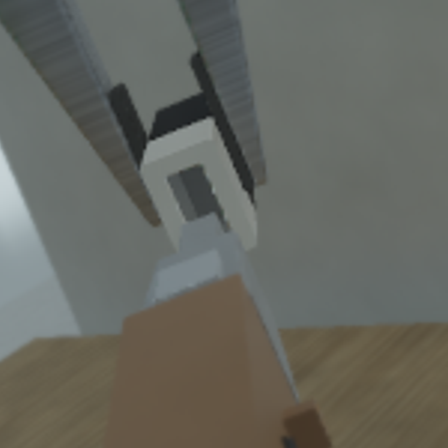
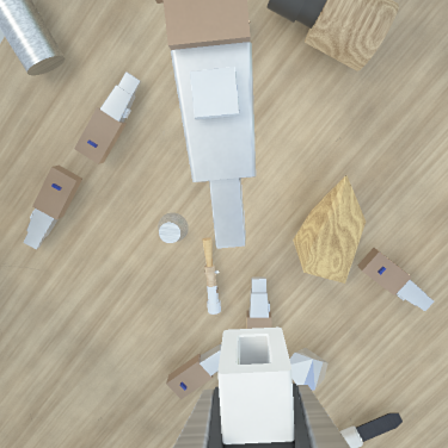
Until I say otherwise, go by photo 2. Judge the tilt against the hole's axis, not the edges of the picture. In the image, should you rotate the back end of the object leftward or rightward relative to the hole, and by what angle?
Rightward, 2°
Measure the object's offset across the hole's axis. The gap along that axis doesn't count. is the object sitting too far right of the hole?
no
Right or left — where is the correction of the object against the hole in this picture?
Right
